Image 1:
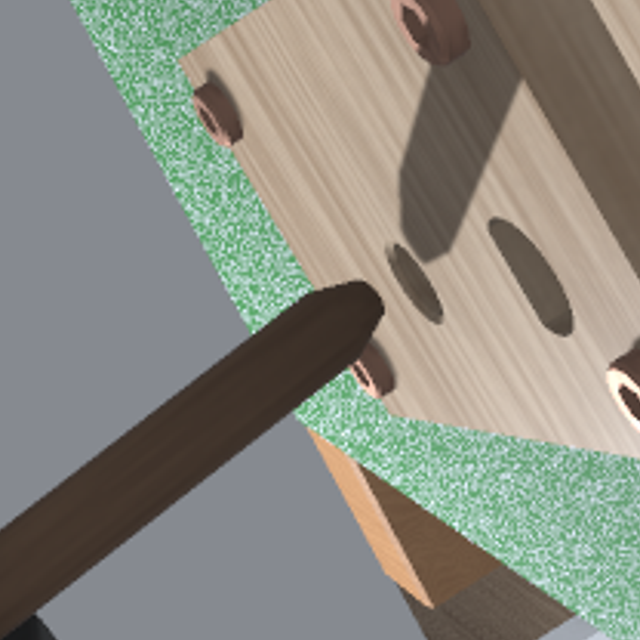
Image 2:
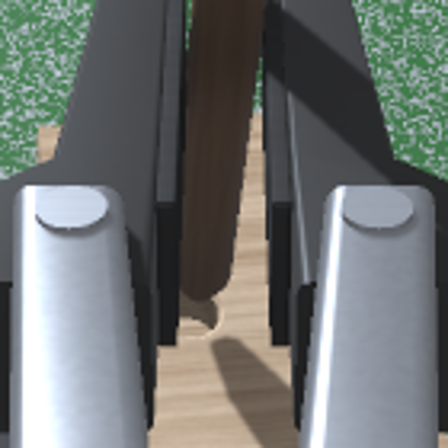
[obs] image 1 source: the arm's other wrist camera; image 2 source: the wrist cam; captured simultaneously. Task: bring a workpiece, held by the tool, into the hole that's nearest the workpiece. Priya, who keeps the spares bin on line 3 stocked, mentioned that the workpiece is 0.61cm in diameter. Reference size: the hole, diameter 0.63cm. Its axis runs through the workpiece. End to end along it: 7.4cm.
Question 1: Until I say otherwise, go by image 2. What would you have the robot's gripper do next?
Tilt the workpiece's rear end 12° further from the camera, pivoting on its leading end. Shift the workpiece 0.8 mm to the left. Then slide it straight in.
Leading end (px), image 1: (369, 297)
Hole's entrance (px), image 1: (413, 282)
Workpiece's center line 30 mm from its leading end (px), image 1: (48, 547)
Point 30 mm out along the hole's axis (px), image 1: (64, 510)
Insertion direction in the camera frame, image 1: [0.84, -0.54, -0.03]
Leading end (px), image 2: (199, 287)
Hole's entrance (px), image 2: (189, 310)
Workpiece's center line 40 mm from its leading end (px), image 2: (224, 52)
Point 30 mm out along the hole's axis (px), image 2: (211, 95)
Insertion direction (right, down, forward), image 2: [-0.08, 0.78, 0.62]
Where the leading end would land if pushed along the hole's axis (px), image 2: (196, 309)
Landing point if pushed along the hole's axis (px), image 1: (407, 272)
